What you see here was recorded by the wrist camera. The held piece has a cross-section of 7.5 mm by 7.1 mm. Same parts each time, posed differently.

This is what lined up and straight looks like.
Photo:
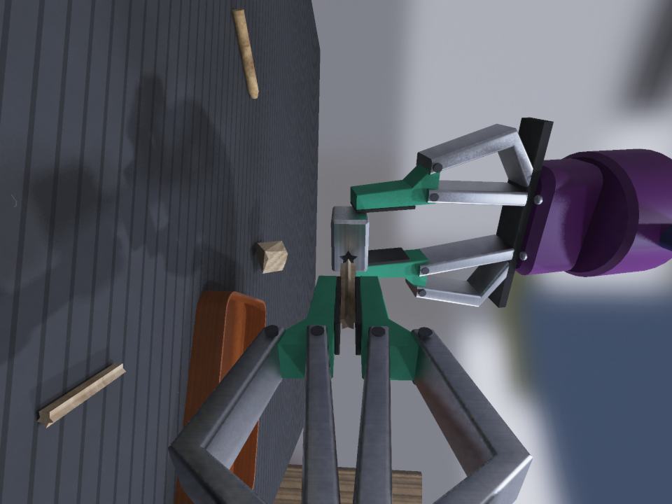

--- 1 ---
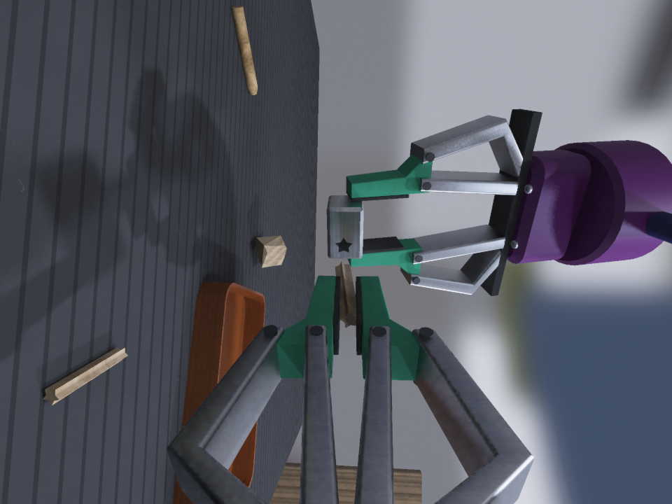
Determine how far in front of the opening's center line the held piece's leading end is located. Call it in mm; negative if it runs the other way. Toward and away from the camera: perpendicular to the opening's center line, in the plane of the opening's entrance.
-4.5

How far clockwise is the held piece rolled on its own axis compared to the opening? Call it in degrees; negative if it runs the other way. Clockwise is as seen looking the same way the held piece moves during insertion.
-9

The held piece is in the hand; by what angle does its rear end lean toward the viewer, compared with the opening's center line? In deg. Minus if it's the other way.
3

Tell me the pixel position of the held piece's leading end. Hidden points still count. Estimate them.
(342, 267)

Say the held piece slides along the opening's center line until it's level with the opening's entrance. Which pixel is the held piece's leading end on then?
(343, 253)

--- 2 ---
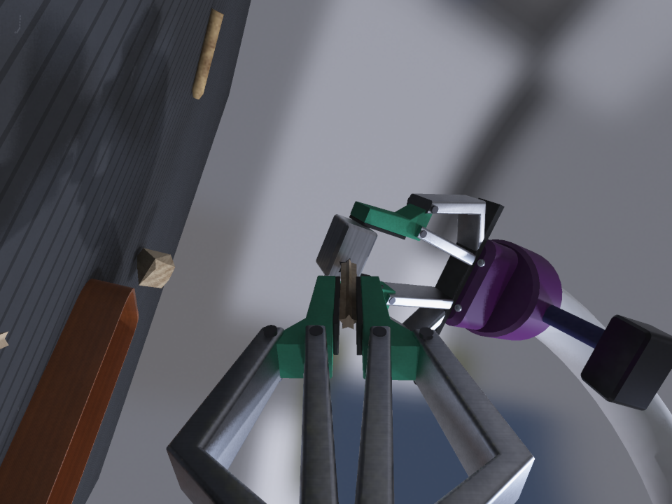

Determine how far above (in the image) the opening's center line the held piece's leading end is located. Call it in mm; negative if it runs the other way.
1.3

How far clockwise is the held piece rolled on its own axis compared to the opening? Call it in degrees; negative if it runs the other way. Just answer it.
-22

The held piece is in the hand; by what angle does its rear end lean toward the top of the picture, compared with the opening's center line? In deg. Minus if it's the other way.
-8

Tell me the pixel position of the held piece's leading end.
(348, 265)

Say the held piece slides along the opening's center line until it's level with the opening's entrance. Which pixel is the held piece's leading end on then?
(347, 264)

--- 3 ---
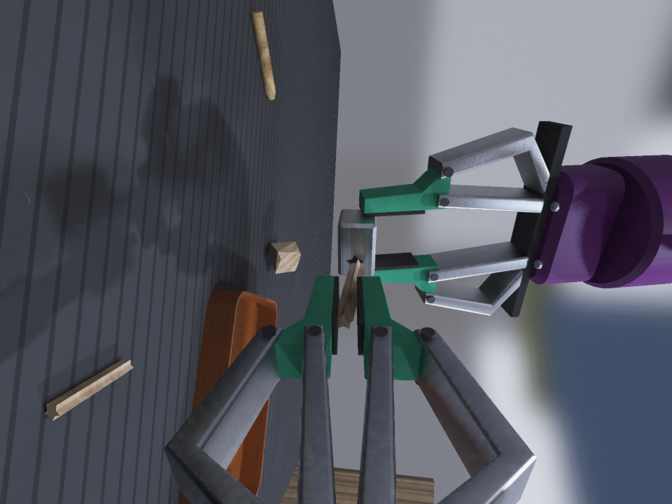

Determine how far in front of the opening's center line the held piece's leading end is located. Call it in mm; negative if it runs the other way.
0.6

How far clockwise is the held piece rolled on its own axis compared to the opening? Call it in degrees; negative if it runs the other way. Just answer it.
0

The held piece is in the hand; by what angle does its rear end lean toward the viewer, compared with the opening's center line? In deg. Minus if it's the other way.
0

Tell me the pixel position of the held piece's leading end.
(357, 266)

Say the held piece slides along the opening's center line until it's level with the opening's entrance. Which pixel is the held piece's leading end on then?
(358, 262)

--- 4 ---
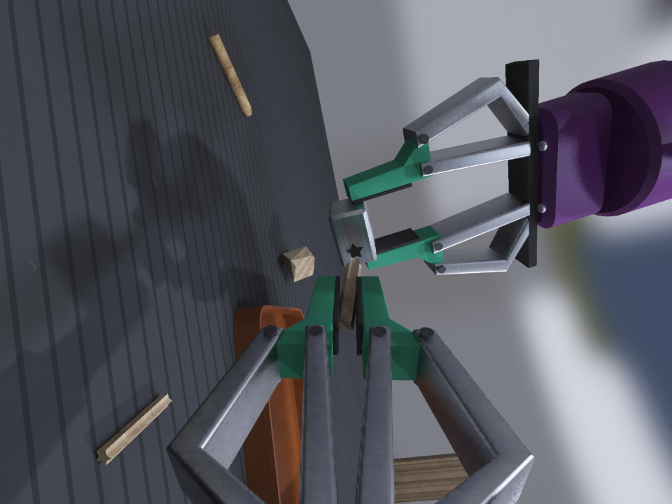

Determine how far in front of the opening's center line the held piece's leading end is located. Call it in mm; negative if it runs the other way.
-2.7

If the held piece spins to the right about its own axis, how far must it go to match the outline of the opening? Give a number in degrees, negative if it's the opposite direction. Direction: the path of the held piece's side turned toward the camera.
14

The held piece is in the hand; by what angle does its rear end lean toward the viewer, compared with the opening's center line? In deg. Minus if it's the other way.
-3

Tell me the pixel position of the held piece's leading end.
(354, 263)

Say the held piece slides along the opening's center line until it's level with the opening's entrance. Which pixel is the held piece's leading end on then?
(354, 256)

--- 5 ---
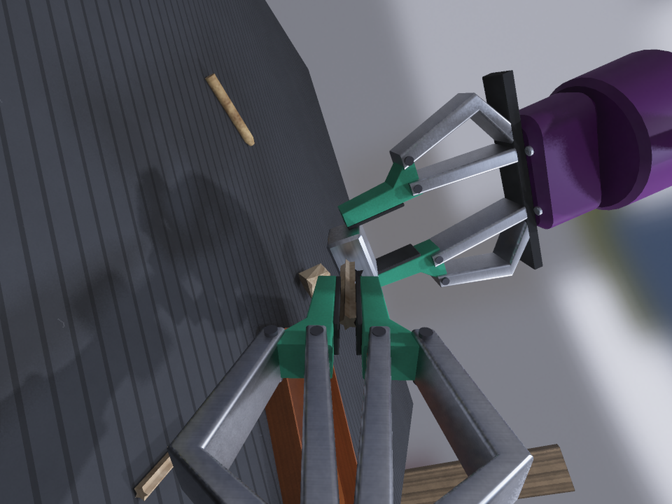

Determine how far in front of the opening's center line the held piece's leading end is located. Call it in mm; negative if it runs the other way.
9.3

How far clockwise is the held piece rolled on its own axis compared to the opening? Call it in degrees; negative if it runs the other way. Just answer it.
2

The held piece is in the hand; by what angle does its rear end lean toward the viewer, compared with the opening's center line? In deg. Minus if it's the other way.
0

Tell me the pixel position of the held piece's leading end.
(348, 265)

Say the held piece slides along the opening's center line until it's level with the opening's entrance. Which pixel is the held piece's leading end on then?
(348, 259)

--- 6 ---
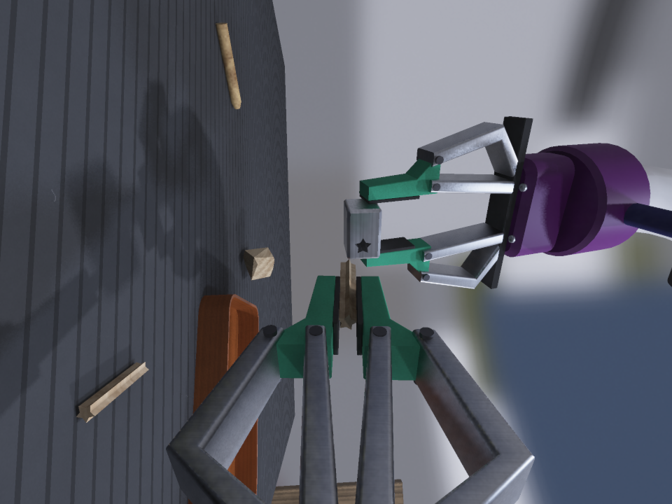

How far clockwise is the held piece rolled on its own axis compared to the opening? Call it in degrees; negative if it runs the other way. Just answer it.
11

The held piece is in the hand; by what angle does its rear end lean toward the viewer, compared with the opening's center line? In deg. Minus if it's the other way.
0

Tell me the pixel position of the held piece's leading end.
(347, 265)

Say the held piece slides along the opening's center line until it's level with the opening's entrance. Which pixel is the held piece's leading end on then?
(343, 247)

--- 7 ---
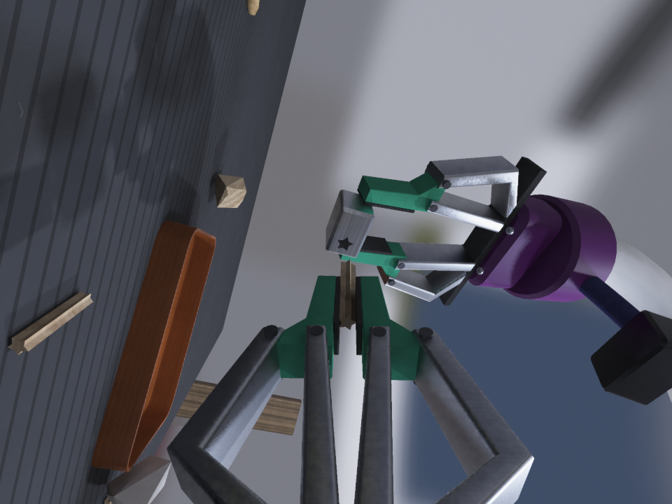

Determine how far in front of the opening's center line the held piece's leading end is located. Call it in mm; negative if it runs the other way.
1.6

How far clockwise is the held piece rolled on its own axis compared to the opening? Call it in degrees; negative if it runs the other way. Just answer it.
-2

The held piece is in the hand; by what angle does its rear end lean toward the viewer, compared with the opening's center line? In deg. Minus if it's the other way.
10

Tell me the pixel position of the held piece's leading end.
(347, 265)

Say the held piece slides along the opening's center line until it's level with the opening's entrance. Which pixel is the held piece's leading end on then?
(346, 241)
